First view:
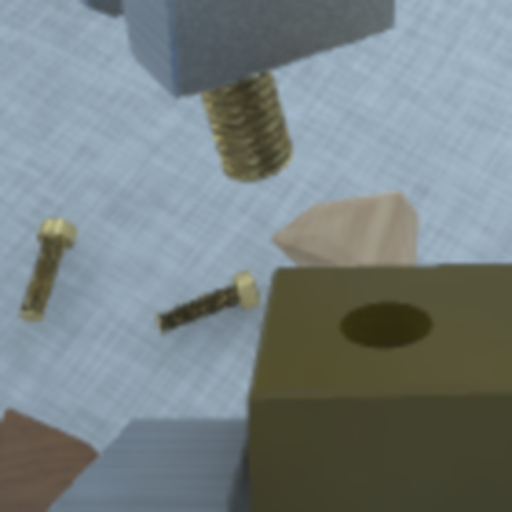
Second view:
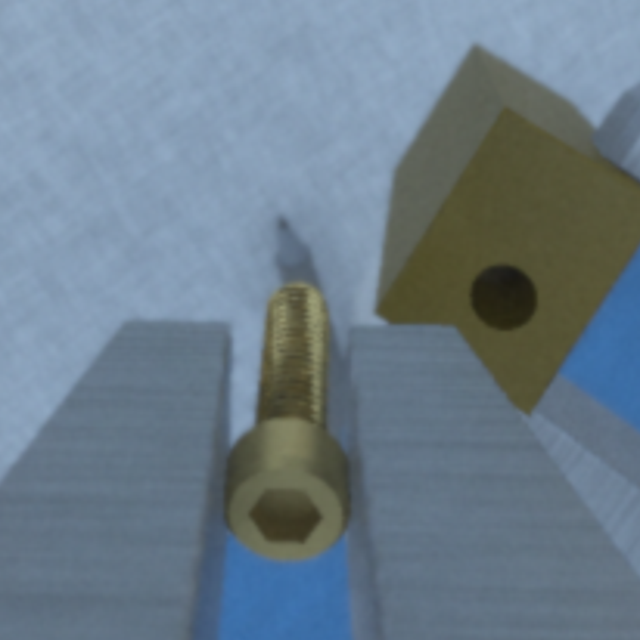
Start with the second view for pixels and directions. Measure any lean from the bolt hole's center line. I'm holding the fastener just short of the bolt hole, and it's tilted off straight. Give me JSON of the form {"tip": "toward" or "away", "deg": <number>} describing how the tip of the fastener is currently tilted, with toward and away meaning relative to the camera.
{"tip": "toward", "deg": 15}

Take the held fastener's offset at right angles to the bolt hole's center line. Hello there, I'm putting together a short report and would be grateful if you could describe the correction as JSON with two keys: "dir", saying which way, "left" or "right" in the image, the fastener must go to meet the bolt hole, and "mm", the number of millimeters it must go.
{"dir": "right", "mm": 16.1}

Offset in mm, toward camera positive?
-1.1 mm

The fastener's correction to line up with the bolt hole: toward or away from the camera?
Toward

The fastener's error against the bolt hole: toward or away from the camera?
Away

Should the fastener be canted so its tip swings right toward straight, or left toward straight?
Right

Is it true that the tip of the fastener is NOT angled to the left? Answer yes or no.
no
